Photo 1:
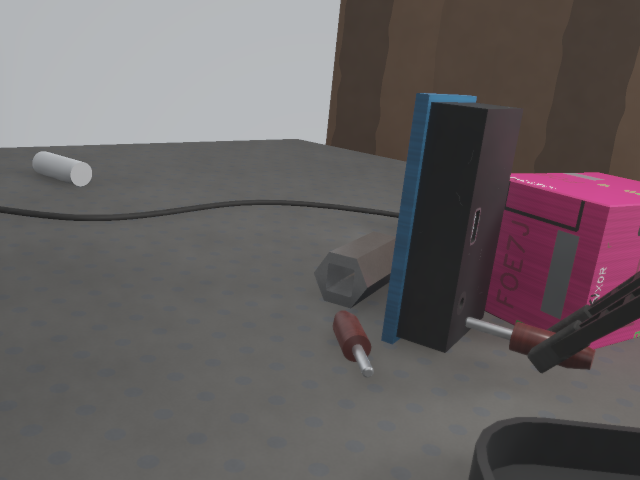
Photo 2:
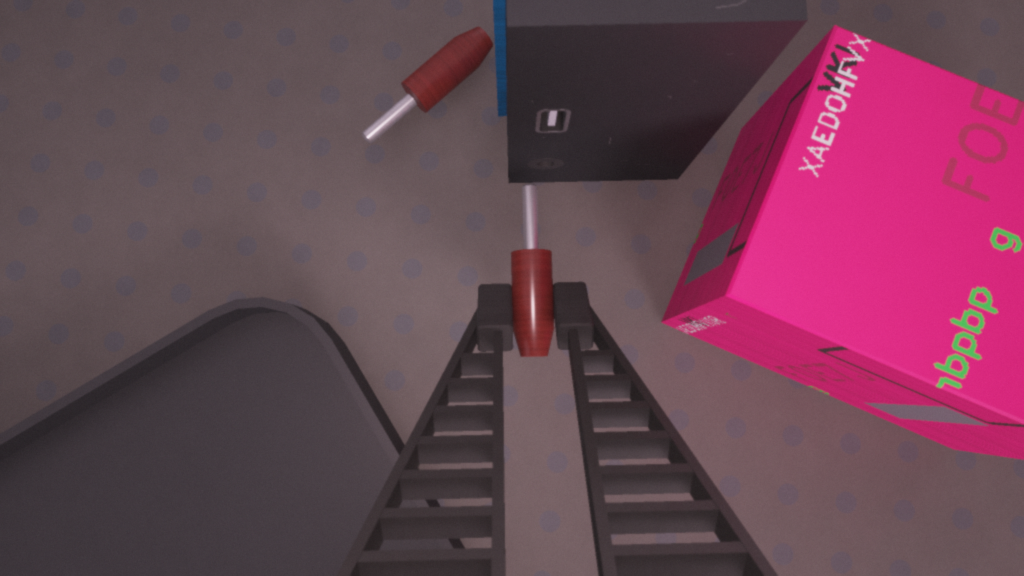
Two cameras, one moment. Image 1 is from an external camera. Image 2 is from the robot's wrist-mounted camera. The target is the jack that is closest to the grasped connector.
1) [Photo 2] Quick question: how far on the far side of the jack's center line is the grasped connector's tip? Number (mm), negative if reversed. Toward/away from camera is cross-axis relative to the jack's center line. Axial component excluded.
4.8
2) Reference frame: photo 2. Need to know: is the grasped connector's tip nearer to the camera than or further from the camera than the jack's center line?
further
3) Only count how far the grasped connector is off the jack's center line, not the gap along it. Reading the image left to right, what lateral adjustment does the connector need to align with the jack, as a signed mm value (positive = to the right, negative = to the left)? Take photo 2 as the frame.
+4.4 mm
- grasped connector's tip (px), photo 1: [466, 321]
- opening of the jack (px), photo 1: [461, 303]
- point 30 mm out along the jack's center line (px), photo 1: [541, 326]
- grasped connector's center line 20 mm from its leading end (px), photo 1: [519, 337]
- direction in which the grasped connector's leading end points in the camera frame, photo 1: [-0.84, -0.23, 0.49]
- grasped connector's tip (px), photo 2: [529, 185]
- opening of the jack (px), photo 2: [545, 163]
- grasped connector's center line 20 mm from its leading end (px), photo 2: [531, 260]
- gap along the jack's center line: 4.2 mm
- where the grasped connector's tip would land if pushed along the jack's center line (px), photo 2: [529, 169]
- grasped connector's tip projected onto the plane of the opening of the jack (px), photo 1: [455, 318]
